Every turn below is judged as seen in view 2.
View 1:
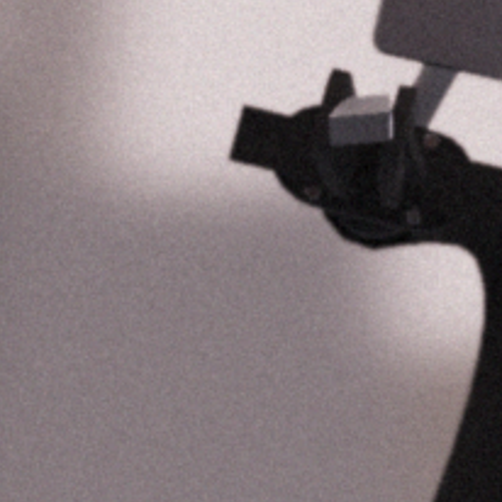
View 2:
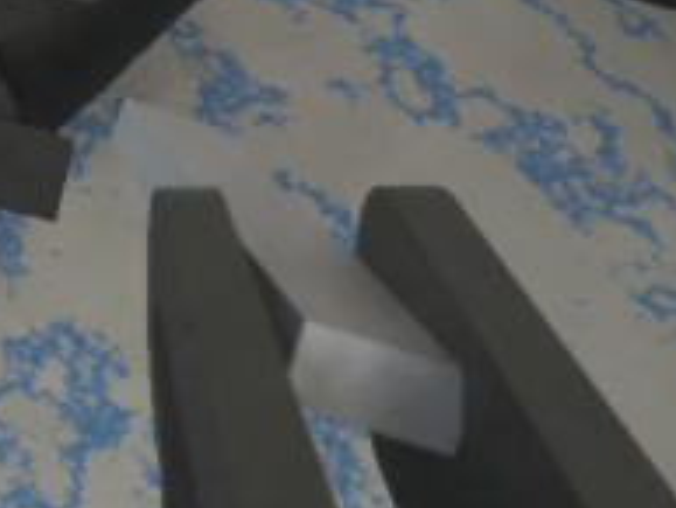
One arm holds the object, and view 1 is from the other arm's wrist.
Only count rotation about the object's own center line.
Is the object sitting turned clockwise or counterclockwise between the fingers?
clockwise
